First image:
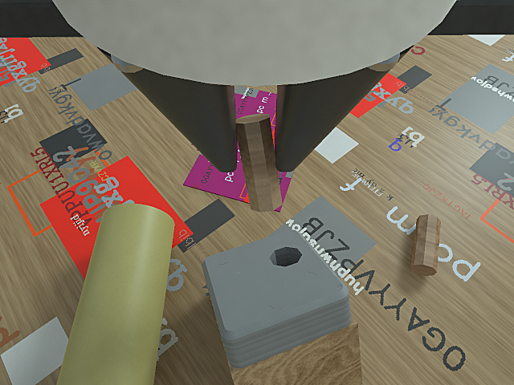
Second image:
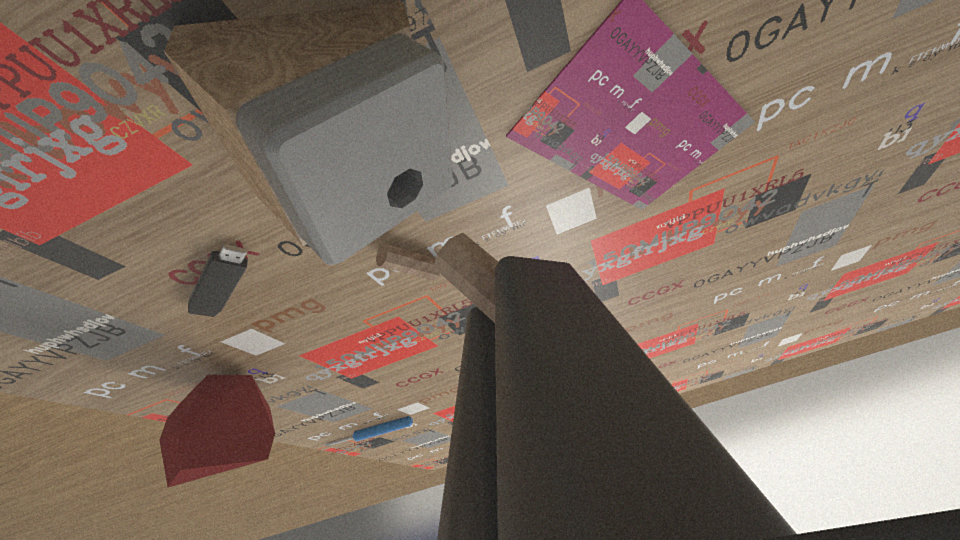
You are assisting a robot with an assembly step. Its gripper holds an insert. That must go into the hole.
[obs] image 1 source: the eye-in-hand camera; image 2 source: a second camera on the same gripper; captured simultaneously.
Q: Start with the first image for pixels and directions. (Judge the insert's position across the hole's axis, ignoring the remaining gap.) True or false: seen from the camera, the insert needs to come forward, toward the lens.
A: False
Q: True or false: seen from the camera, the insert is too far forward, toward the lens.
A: True
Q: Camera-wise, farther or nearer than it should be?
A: Nearer
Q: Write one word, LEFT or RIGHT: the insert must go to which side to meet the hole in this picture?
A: RIGHT
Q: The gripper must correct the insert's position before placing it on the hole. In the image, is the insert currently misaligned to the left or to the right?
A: To the left
